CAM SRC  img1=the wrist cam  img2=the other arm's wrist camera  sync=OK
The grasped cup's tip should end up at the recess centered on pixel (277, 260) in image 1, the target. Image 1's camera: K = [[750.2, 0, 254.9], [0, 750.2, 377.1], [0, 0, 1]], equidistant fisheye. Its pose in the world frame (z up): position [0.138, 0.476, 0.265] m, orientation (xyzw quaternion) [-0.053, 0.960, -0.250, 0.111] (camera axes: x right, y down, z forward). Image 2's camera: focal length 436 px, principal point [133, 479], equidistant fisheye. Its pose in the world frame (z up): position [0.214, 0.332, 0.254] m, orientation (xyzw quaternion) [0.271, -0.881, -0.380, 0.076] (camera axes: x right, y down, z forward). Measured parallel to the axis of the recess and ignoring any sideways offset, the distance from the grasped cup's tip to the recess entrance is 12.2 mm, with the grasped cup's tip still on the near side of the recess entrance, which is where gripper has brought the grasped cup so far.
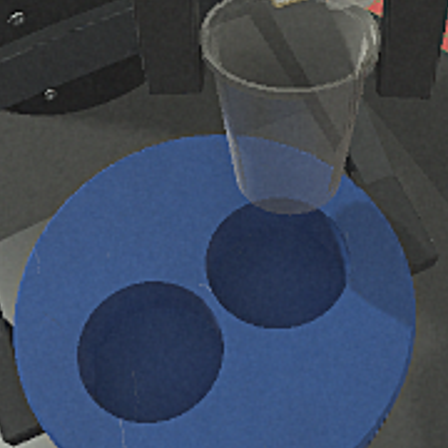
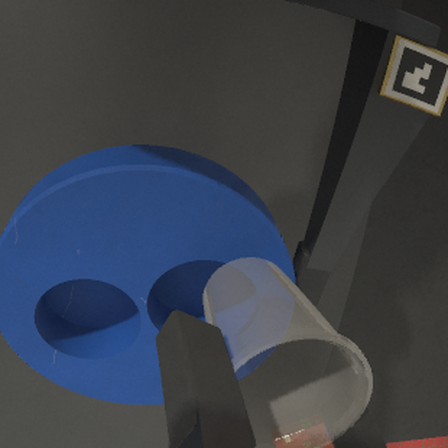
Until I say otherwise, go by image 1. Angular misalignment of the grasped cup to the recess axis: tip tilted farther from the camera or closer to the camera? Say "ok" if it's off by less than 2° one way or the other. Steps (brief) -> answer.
Tip at [288, 173]
30 mm back along its center line: [289, 77]
If it were straight, that would be at [288, 94]
The difference has a component of 18.6 px farther from the camera
At about 3.89 px/mm, that's 18.6 / 3.89 = 4.8 mm
Its rear end leans asin(4.8 / 30) = 9° that way, so its tip points closer to the camera
=> Closer

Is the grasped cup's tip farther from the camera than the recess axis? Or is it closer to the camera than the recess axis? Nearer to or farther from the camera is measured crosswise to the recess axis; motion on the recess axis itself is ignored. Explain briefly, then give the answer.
Image 1: tip at [288, 173], recess at [277, 260]
Image 2: tip at [247, 297], recess at [203, 306]
Let g be the gap along the axis, d the offset away from image 1's camera, and s the offset to the right in image 1
s ≈ 2.9 mm
In image 1 it looks 20.1 mm out along the axis: 0.42 g + 0.91 d - 0.02 s = 20.1
In image 2 it looks -1.5 mm out along the axis: 0.63 g - 0.63 d + 0.45 s = -1.5
Solving: g = 12.1 mm, d = 16.6 mm
=> Farther
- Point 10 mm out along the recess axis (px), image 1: [277, 241]
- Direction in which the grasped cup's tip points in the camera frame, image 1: [0.03, 0.43, 0.90]
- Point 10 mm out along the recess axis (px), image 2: [205, 327]
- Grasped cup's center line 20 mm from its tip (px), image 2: [267, 340]
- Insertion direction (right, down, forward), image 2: [0.04, -0.88, 0.48]
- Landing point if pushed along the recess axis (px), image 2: [241, 272]
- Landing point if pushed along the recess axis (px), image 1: [288, 199]

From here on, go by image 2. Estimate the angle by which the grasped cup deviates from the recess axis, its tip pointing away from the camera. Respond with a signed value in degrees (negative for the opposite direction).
+7

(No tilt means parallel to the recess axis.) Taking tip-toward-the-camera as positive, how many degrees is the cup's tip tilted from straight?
-7 degrees

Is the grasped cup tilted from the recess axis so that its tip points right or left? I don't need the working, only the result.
Left

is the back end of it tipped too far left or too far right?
right
